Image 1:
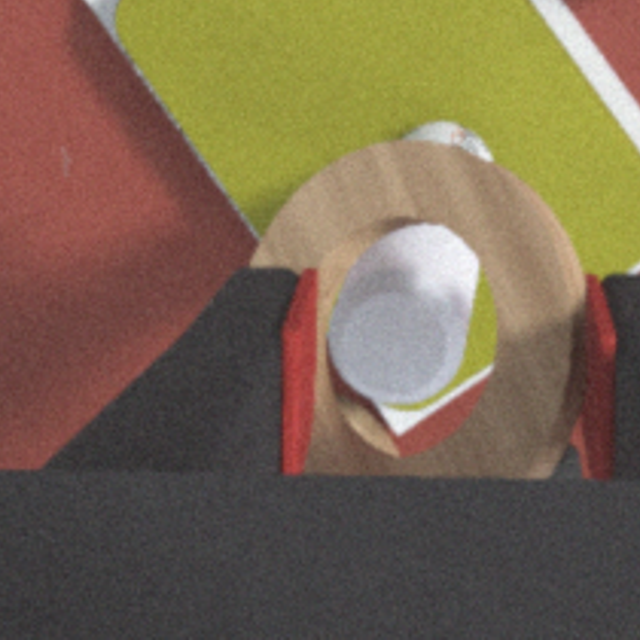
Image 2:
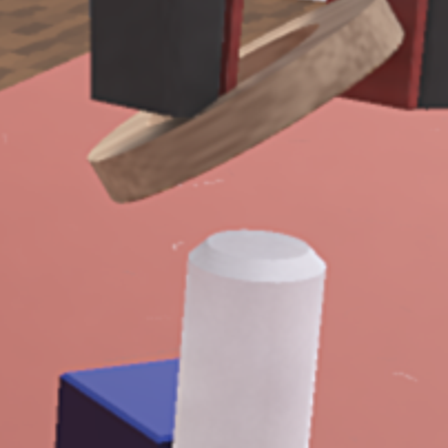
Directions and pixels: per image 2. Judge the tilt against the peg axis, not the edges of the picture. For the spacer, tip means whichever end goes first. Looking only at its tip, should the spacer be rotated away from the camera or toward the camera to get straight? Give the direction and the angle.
Away from the camera, 4°

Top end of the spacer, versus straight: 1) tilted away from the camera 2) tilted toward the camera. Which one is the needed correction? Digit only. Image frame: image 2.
2

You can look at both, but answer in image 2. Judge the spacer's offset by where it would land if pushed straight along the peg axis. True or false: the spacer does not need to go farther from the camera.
True

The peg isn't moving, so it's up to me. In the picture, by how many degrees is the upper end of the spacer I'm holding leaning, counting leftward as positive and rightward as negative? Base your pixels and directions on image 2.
34°

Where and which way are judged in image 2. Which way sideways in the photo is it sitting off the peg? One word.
left
